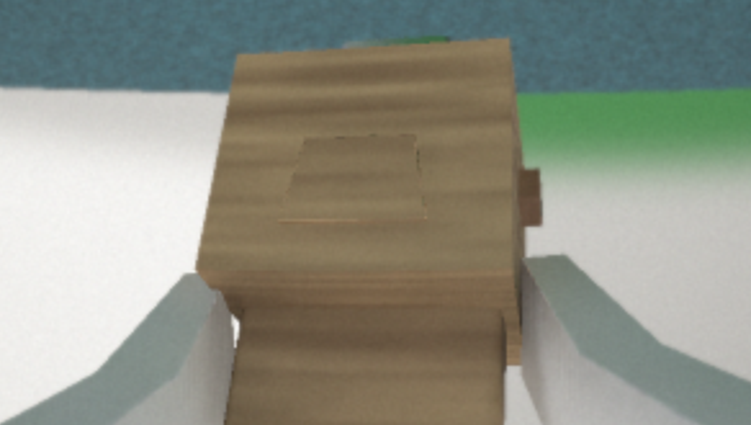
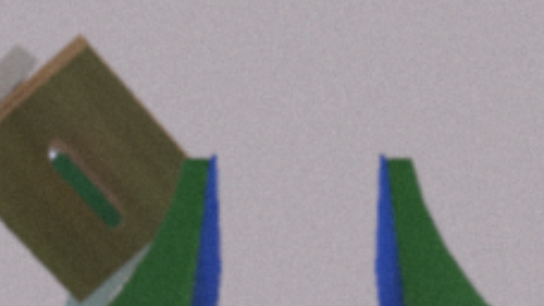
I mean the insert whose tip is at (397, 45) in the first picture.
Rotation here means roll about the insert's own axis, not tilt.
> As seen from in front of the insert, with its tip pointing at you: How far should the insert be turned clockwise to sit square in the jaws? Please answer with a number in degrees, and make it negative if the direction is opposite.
-10
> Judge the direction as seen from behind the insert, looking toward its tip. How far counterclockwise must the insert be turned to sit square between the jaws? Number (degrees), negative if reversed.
-10
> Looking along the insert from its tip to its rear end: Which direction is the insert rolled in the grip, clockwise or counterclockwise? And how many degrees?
10 degrees clockwise
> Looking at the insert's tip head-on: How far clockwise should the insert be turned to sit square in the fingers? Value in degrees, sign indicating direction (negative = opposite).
-10
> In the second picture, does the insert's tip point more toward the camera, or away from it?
Toward
